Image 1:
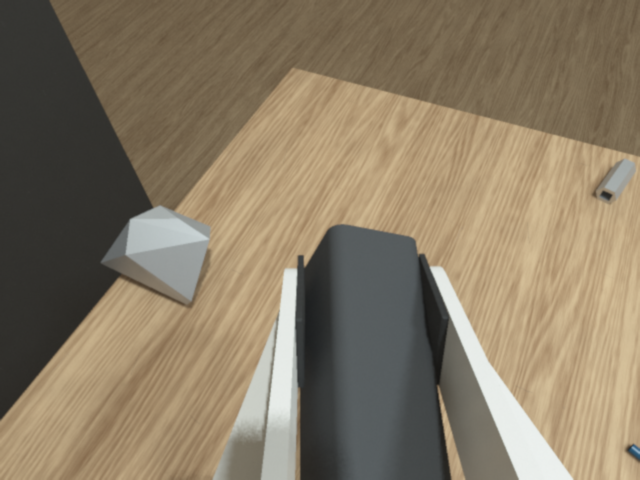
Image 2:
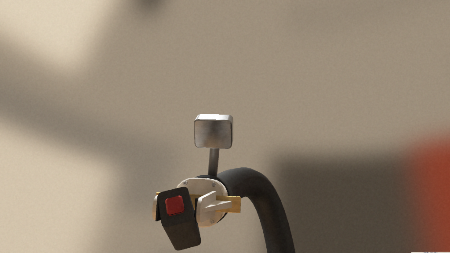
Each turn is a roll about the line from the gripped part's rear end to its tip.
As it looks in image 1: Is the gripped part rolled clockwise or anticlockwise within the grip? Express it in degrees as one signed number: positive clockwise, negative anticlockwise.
+19
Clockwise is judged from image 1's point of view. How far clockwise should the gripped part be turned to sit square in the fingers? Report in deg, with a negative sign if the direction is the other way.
-19
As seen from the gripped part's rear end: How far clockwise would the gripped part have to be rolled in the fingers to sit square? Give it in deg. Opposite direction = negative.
-19
